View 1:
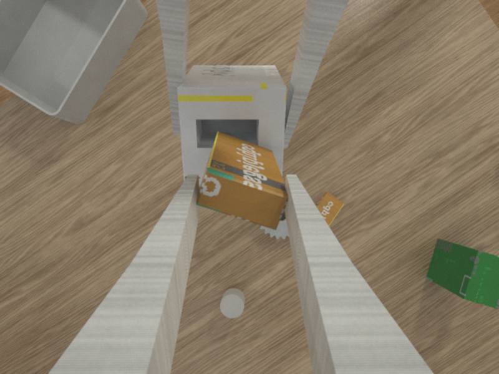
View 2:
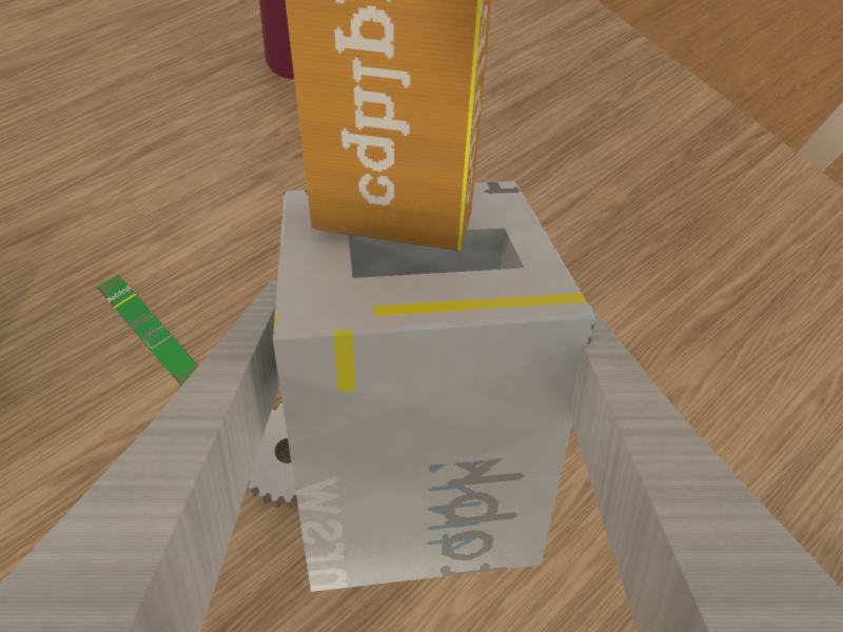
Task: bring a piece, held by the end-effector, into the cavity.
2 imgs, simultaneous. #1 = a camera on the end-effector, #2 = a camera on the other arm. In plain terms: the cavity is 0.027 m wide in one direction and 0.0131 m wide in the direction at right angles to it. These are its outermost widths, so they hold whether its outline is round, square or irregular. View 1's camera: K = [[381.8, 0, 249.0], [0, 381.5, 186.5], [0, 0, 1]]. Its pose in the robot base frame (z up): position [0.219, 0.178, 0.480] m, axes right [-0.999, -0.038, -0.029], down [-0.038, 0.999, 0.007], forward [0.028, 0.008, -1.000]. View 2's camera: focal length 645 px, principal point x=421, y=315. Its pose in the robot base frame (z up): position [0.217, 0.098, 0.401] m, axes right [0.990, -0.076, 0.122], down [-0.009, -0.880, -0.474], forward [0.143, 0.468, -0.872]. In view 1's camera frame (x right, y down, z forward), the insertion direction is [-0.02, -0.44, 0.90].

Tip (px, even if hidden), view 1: x=240, y=152
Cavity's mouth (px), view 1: x=227, y=133
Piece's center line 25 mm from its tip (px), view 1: x=241, y=167
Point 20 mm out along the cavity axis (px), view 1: x=225, y=150
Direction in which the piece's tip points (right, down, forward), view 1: [-0.03, -0.32, 0.95]
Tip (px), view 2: x=393, y=222
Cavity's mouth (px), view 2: x=433, y=251
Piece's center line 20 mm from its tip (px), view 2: x=392, y=113
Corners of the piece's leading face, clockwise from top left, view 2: x=335, y=197, x=466, y=216, x=457, y=250, x=317, y=229
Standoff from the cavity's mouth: 1.2 mm
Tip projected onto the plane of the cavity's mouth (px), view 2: x=393, y=228
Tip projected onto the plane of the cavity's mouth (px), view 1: x=240, y=151
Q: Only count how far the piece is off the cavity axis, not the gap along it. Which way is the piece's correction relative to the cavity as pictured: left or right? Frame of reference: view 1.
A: Left
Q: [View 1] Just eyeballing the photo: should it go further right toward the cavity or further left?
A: It should go further left.
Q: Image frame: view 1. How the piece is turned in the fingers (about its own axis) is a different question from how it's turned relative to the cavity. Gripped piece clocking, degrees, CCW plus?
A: -20°
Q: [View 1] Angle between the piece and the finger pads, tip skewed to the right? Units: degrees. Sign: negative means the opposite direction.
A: -1
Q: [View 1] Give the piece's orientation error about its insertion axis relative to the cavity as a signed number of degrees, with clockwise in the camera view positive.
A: 20°
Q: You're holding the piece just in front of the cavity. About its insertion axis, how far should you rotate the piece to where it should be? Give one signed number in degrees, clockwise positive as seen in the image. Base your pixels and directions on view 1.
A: -20°
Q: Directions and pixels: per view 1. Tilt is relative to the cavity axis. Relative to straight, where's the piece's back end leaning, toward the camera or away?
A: It's leaning toward the camera.
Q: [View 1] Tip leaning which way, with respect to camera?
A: Away from the camera.
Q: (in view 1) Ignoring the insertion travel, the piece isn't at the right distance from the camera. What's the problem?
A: It's too far from the camera.
